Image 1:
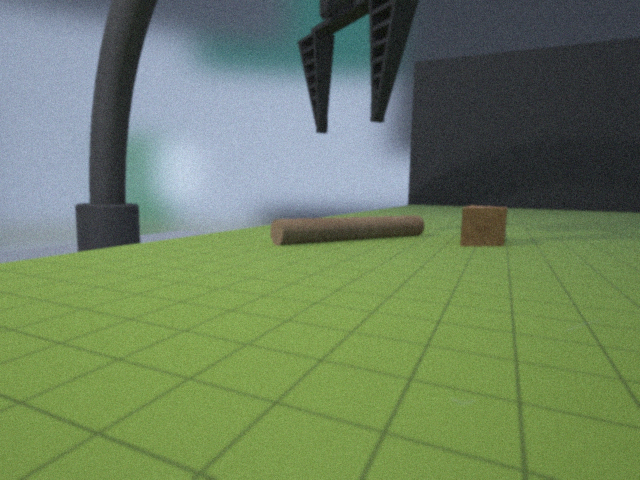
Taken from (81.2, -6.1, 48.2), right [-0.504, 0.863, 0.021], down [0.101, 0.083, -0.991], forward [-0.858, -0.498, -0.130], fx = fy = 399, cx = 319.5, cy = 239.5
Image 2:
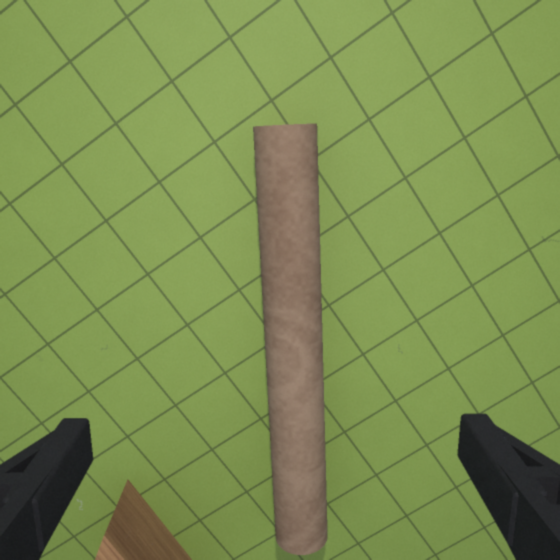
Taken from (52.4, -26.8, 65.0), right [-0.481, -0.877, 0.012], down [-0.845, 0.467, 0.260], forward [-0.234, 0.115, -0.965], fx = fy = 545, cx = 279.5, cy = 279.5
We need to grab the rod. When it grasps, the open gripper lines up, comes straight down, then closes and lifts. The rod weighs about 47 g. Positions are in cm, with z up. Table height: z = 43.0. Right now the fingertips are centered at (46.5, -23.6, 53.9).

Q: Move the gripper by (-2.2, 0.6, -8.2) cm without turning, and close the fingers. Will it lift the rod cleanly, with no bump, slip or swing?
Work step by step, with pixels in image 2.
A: Open fingertips: (180, 374) and (398, 372)
Their height above the table: 2.7 cm
Way in: clear.
Between the pads: nothing. They close 0.4 cm short of it.
Answer: No
